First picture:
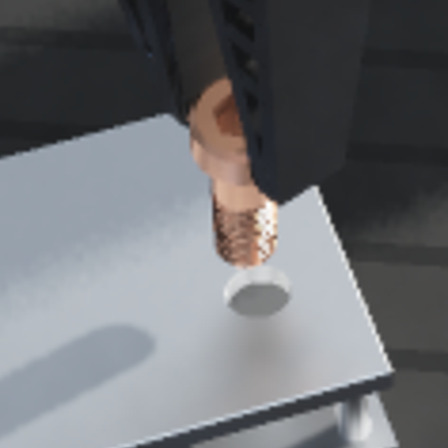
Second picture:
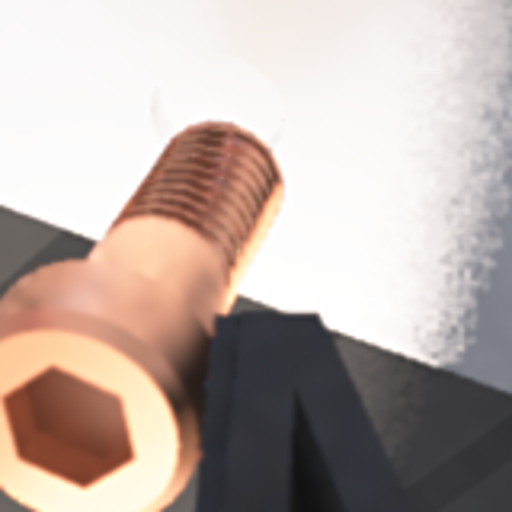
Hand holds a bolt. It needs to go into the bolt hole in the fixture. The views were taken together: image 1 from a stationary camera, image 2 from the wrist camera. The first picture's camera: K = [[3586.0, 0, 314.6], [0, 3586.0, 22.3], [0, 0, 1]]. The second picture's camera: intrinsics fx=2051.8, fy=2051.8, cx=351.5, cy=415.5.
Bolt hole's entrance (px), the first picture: [258, 291]
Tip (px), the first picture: [245, 242]
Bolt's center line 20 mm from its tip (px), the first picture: [243, 169]
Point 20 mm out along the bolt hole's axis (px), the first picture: [248, 208]
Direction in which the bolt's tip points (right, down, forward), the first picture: [0.00, 0.59, 0.81]
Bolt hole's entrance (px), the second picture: [217, 115]
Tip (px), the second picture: [223, 178]
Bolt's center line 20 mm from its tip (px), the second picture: [141, 310]
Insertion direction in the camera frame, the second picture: [0.08, -0.57, 0.82]
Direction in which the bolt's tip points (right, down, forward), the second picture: [0.22, -0.53, 0.82]
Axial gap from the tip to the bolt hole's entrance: 10.4 mm
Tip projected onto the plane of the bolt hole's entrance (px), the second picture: [241, 115]
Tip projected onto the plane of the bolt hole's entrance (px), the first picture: [250, 284]

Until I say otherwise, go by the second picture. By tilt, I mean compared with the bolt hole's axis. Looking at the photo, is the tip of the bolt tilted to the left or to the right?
To the right.

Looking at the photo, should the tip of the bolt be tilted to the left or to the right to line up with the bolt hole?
To the left.
